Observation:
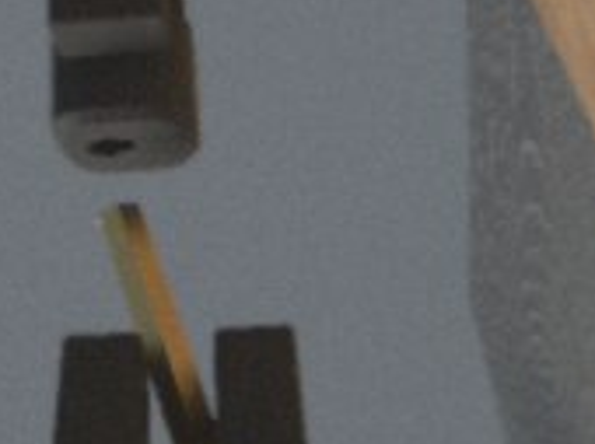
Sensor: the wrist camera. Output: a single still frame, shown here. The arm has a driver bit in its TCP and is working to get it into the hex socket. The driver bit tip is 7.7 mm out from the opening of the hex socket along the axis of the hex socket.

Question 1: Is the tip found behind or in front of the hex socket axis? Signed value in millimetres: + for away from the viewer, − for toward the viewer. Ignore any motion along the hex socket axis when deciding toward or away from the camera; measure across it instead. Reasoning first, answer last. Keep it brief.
Tip at (119, 214), hex socket at (112, 148)
Gap along the axis ≈ 7.7 mm
Pushed straight in, it lands at (118, 163)
Its miss has a component of 15.7 px away from the viewer
Scale that way ≈ 2.42 px/mm
Offset = 15.7 / 2.42 = 6.5 mm
=> +6.5

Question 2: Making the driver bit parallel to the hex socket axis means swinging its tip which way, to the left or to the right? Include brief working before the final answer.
Tip at (119, 214)
30 mm back along its center line: (179, 392)
If it were straight, that would be at (125, 421)
The difference has a component of 53.2 px to the right
At about 7.51 px/mm, that's 53.2 / 7.51 = 7.1 mm
Its tail end leans asin(7.1 / 30) = 14° that way, so its tip points to the left
=> Right

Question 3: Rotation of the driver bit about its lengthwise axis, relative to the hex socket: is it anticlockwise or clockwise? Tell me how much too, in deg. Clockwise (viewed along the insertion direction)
Hard to tell from this view: probably between 30° clockwise and 4° anticlockwise. I'd look again from closer, or from another side.

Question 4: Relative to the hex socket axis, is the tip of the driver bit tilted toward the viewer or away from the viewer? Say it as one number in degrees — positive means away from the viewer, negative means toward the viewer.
+19

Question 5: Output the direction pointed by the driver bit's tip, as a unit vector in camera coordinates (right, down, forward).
[-0.27, -0.72, 0.64]

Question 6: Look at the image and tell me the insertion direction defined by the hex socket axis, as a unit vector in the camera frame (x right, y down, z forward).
[-0.03, -0.92, 0.40]

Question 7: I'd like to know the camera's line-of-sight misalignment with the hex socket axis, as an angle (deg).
69°

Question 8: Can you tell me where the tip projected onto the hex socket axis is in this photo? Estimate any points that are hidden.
(113, 200)

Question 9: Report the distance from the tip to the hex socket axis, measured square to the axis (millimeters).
6.6 mm
